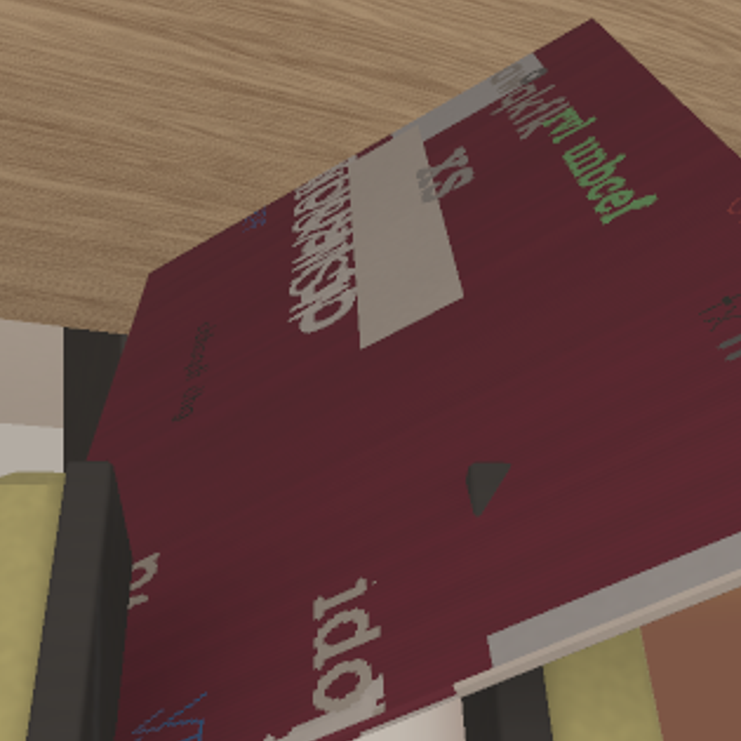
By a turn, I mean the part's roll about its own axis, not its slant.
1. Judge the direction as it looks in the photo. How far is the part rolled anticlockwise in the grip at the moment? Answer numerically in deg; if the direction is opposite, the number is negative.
30
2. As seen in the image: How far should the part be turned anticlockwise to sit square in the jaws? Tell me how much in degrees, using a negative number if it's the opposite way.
-30
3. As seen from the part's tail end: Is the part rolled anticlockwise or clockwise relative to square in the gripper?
Anticlockwise
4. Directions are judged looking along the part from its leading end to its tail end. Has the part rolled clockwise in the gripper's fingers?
Yes
